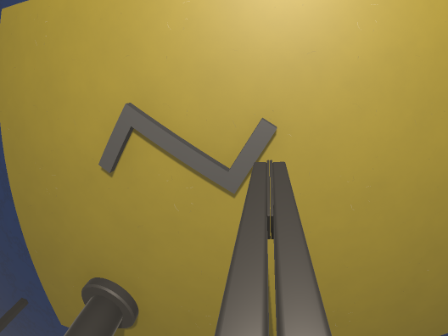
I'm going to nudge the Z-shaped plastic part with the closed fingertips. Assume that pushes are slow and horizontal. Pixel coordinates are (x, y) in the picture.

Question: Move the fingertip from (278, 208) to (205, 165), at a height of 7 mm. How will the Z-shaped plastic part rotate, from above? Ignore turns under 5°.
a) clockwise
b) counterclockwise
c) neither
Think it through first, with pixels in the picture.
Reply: In the picture, it goes mostly left.
The center of mass is at (179, 147).
The push's line passes through the center of mass.
Pushing left, through the center of mass, slides it with almost no turn.
Answer: c
